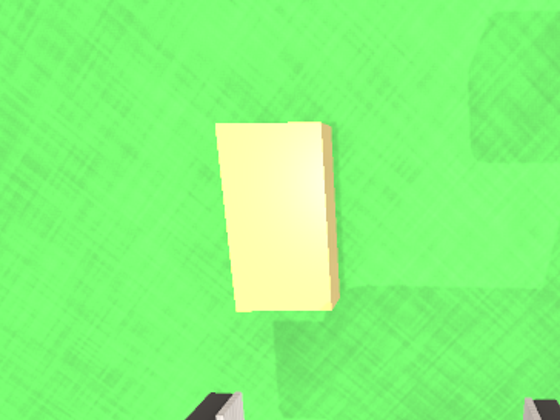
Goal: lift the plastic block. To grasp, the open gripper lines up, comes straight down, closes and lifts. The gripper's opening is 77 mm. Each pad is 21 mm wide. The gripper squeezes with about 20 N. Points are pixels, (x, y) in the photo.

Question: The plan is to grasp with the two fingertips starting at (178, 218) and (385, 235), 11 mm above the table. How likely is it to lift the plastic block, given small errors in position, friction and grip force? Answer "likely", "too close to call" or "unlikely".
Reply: likely
